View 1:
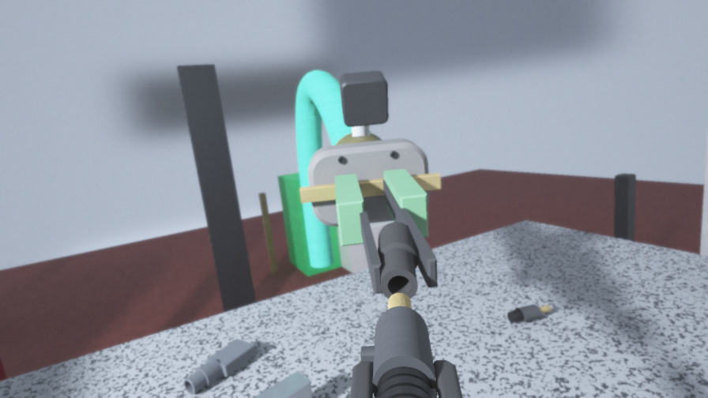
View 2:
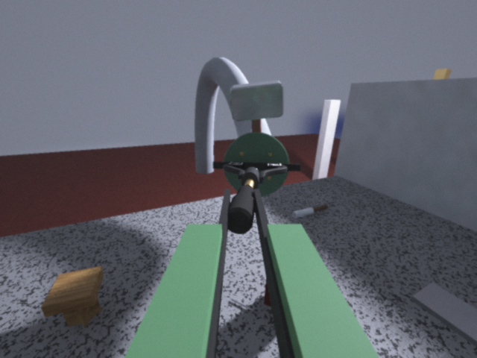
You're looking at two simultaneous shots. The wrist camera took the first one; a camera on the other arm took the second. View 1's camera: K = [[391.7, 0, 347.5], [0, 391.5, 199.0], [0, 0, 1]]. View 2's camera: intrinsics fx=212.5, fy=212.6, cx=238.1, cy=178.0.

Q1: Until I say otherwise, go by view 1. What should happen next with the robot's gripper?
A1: It's lined up and straight, so push it straight in.
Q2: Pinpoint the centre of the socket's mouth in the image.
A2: (399, 285)
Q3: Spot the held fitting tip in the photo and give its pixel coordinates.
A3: (399, 302)
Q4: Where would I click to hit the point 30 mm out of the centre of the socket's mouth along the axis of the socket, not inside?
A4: (402, 342)
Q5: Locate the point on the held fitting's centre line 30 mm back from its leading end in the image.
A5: (403, 370)
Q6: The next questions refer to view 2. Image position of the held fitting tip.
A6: (247, 188)
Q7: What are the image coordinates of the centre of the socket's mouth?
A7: (246, 193)
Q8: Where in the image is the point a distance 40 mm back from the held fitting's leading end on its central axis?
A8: (252, 175)
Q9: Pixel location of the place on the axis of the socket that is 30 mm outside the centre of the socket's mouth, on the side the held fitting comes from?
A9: (249, 181)
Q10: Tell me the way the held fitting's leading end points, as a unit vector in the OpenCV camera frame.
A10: [-0.14, 0.27, -0.95]
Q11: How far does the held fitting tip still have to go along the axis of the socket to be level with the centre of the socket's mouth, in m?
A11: 0.011 m
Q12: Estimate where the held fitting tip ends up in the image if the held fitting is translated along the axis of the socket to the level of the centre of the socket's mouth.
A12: (246, 193)
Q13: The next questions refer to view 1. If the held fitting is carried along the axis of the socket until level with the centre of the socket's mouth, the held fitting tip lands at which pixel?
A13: (398, 285)
